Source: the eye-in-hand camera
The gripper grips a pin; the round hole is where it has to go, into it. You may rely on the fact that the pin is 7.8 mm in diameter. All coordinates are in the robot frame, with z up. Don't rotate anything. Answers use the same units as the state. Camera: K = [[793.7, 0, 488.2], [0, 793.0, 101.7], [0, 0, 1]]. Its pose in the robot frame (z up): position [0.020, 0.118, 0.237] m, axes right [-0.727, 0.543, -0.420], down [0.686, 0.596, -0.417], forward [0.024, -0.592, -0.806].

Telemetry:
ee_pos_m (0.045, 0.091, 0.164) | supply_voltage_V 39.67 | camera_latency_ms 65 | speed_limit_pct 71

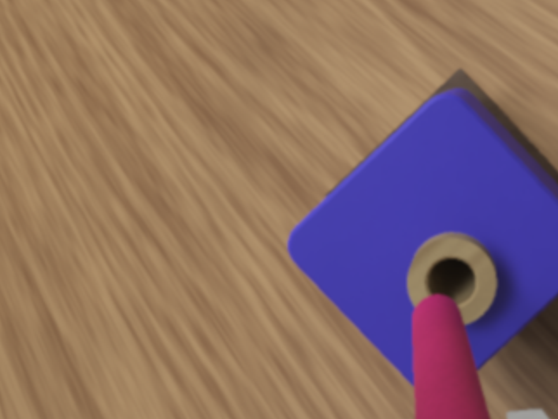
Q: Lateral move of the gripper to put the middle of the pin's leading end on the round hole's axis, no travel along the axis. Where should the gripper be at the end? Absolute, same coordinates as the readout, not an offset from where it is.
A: (0.044, 0.092, 0.164)
